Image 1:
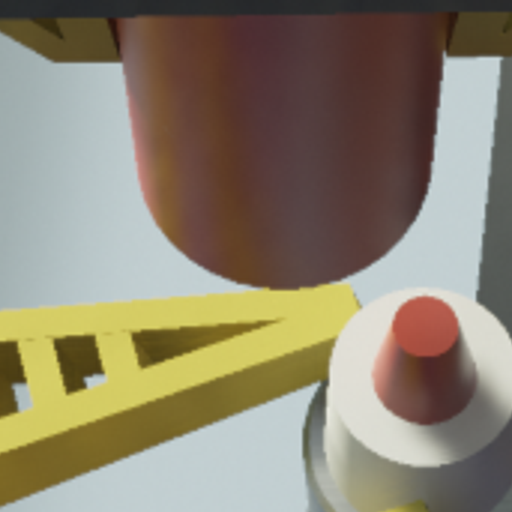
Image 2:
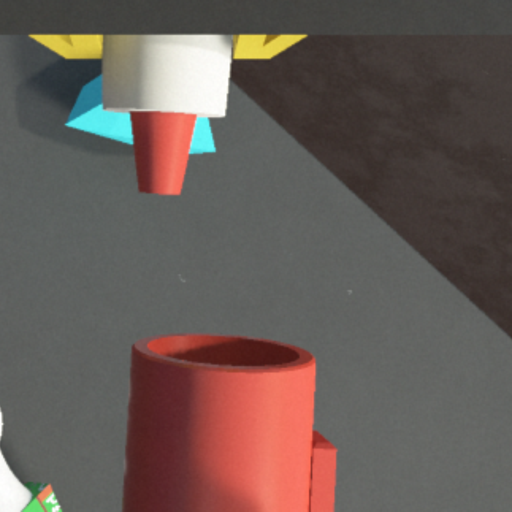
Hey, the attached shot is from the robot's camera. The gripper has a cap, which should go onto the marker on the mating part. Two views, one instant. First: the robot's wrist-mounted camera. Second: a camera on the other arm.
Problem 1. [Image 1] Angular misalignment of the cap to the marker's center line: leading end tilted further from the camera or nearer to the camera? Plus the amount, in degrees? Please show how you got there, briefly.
If it were straight, the cap would be seen about 28° from end-on
It's seen about 28° from end-on
Its back end leans 28 - 28 = 0°
So: 0°
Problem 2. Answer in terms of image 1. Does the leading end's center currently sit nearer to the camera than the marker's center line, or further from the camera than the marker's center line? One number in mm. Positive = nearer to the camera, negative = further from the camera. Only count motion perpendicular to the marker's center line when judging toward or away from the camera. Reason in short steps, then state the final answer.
Image 1: leading end at (284,156), marker at (425,326)
Image 2: leading end at (223,349), marker at (159,193)
Let g be the gap along the axis, d the offset away from image 1's camera, and s the offset to the right in image 1
s ≈ -9.0 mm
In image 1 it looks 10.6 mm out along the axis: 0.39 g + 0.92 d + 0.07 s = 10.6
In image 2 it looks 15.9 mm out along the axis: 1.0 g - 0.01 d - 0.02 s = 15.9
Solving: g = 15.8 mm, d = 5.5 mm
So: -5.5
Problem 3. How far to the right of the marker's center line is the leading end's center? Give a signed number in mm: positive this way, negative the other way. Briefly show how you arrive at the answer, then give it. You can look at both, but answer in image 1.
Leading end at (284,156), marker at (425,326)
Gap along the axis ≈ 15.7 mm
Pushed straight on, it lands at (294,259)
Its miss has a component of 127.9 px to the left
Scale that way ≈ 14.23 px/mm
Offset = 127.9 / 14.23 = 9.0 mm
So: -9.0
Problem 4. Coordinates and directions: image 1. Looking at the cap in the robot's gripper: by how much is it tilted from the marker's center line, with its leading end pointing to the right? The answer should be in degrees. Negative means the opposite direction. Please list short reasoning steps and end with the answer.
Leading end at (284,156)
10 mm back along its center line: (283,80)
If it were straight, that would be at (276,81)
The difference has a component of 6.4 px to the right
At about 16.35 px/mm, that's 6.4 / 16.35 = 0.4 mm
Its back end leans asin(0.4 / 10) = 2° that way, so its leading end points to the left
So: -2
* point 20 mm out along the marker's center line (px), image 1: (428,197)
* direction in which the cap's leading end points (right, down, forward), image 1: [0.02, 0.51, 0.86]
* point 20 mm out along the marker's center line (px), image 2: (149,375)
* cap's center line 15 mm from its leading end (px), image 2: (215,496)
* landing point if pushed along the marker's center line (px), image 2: (230,198)
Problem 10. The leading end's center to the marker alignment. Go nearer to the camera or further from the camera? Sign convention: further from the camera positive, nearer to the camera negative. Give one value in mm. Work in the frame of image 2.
7.1
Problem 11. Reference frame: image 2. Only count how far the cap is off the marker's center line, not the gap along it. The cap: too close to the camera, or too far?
Too close
